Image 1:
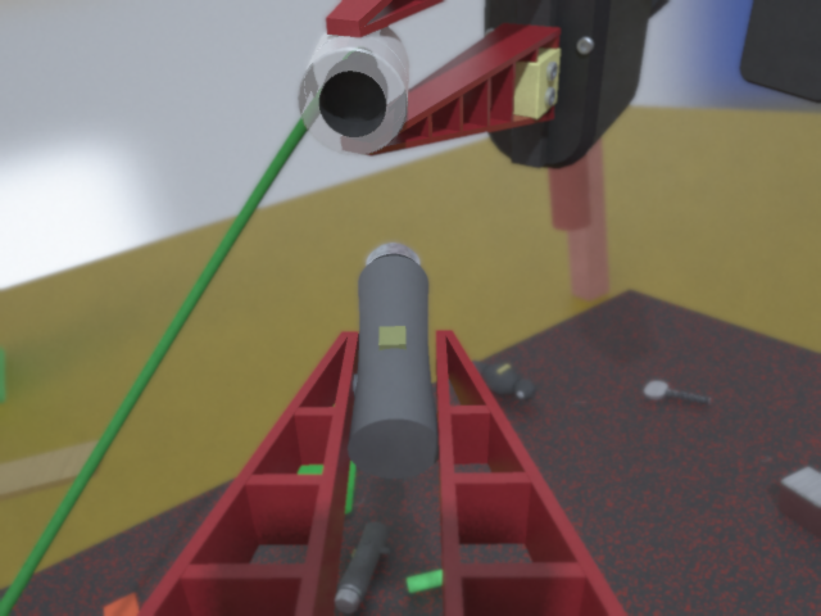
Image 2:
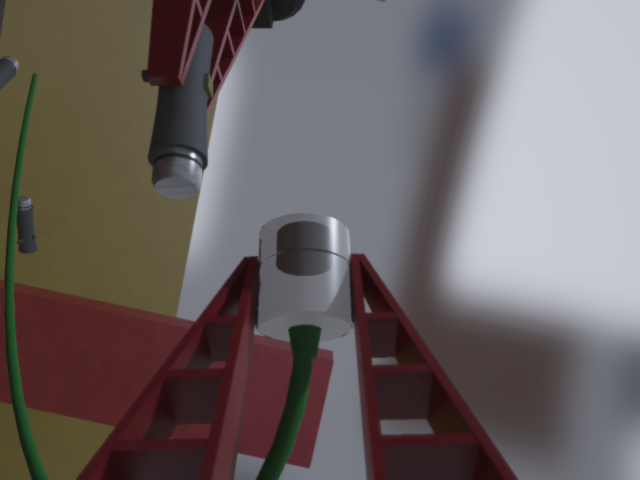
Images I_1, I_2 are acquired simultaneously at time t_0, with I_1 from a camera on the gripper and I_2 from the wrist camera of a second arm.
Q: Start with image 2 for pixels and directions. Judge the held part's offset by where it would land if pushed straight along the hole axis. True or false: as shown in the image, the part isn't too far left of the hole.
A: False

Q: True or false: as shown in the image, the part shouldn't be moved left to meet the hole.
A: True

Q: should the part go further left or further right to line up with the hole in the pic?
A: further right

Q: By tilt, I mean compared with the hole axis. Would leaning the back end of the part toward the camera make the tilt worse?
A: Yes

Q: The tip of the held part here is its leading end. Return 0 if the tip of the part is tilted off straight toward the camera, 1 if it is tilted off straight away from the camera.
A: 1

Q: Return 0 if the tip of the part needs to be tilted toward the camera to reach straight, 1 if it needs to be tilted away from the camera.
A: 0

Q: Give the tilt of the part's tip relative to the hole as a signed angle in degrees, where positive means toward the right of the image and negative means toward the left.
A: +3°
